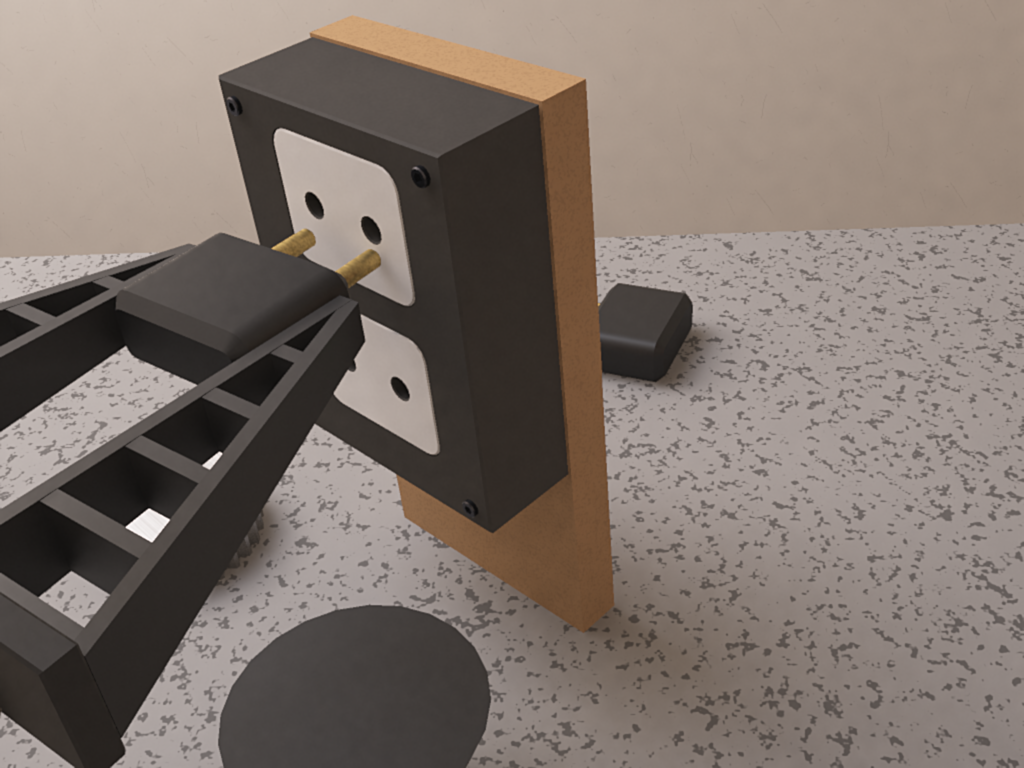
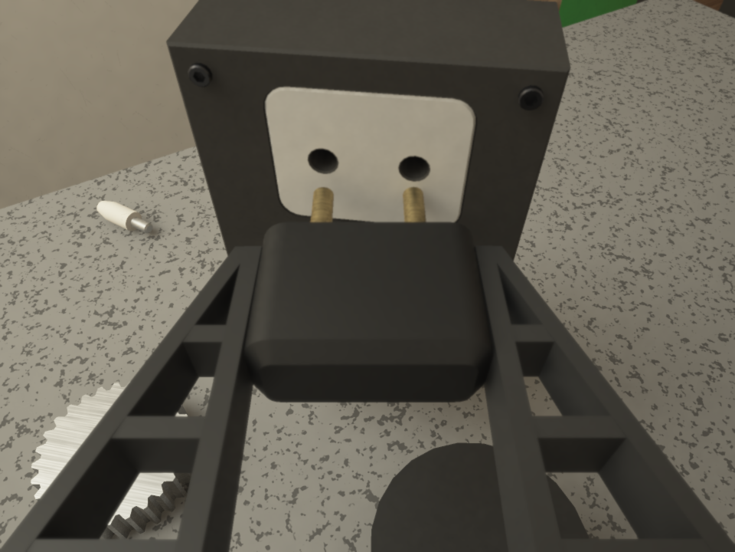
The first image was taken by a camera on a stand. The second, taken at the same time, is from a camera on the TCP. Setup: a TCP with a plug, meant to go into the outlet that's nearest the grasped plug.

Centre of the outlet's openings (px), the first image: (342, 217)
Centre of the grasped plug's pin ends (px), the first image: (341, 246)
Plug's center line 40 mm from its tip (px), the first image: (200, 339)
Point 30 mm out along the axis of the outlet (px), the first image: (225, 278)
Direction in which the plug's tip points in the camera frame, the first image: [0.59, -0.52, 0.62]
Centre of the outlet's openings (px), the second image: (368, 165)
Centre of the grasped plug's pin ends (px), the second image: (368, 193)
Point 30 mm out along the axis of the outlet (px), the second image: (344, 273)
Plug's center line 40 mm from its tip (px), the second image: (368, 352)
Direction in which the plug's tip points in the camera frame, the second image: [0.00, -0.75, 0.66]
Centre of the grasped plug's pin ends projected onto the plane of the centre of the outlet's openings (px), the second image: (369, 188)
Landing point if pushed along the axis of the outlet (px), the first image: (347, 243)
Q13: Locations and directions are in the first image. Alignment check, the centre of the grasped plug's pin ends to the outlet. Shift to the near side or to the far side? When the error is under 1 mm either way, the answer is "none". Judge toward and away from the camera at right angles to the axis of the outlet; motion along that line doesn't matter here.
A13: Near side
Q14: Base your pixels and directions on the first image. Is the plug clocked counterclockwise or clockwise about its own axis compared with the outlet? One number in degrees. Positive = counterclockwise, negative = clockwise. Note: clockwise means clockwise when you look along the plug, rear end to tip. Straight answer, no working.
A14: 0
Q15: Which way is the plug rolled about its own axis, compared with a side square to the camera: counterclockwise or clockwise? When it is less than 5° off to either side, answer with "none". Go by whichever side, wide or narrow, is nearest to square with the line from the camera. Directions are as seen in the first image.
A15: Clockwise
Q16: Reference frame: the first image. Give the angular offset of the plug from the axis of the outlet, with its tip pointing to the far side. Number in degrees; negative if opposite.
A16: 7
